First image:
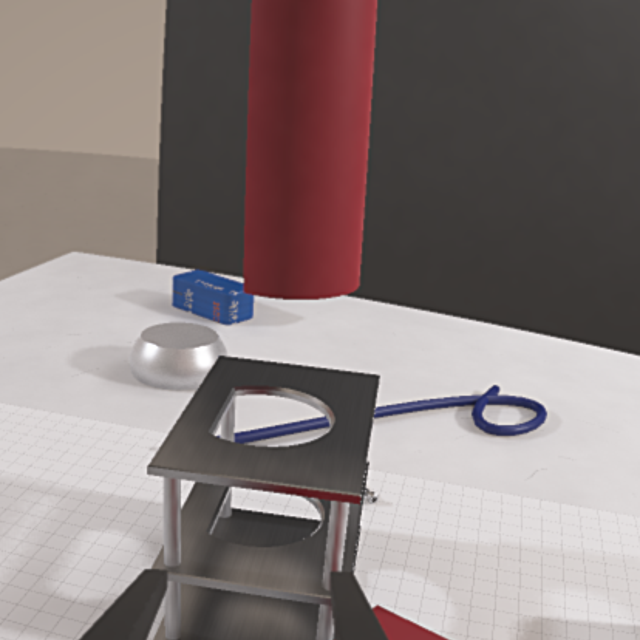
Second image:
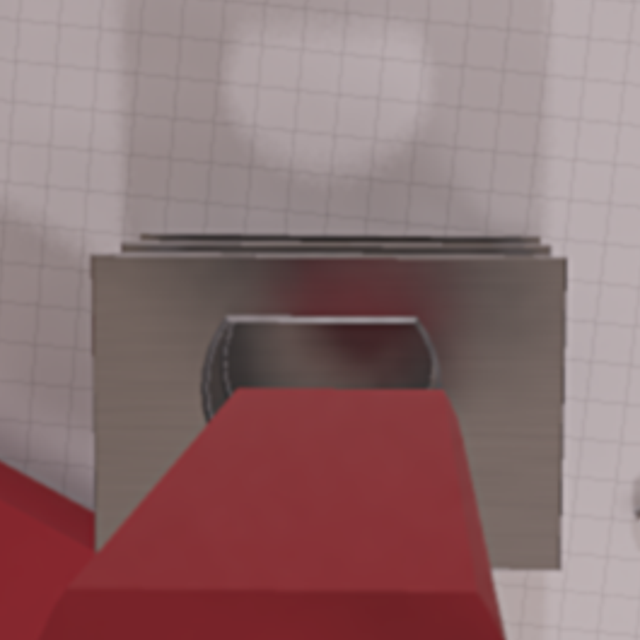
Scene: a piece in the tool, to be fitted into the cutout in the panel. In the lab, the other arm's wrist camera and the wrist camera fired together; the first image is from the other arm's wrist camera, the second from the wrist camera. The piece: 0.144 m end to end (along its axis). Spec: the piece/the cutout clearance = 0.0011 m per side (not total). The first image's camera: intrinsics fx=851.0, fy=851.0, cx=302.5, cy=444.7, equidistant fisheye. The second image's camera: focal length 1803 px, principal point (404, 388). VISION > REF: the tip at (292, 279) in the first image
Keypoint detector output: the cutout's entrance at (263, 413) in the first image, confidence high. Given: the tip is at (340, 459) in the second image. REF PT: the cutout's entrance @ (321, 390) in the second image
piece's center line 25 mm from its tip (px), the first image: (295, 196)
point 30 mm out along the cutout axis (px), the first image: (269, 321)
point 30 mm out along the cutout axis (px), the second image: (313, 416)
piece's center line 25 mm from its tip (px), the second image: (333, 485)
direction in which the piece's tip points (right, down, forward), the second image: [0.00, -0.11, 0.99]
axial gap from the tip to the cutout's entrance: 42 mm
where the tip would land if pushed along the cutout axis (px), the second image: (347, 418)
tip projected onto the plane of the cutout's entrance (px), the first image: (282, 409)
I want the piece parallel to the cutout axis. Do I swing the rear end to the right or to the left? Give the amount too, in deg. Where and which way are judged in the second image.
0 deg
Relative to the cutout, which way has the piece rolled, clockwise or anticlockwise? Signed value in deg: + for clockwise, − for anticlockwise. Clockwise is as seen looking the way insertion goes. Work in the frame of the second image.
0
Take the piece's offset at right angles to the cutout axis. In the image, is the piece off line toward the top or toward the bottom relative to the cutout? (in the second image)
Toward the bottom
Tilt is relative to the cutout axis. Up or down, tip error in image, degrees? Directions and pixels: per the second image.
Down 2°
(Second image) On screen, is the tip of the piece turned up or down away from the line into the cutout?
down
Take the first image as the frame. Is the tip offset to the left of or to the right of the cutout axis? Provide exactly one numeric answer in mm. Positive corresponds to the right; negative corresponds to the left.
6
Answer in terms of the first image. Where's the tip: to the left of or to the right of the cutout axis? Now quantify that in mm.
6 mm right
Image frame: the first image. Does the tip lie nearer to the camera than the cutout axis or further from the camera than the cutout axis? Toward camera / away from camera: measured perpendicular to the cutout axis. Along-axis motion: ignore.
further
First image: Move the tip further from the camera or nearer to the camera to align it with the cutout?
nearer
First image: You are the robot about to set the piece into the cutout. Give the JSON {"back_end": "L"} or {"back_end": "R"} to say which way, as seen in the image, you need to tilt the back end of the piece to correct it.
{"back_end": "R"}
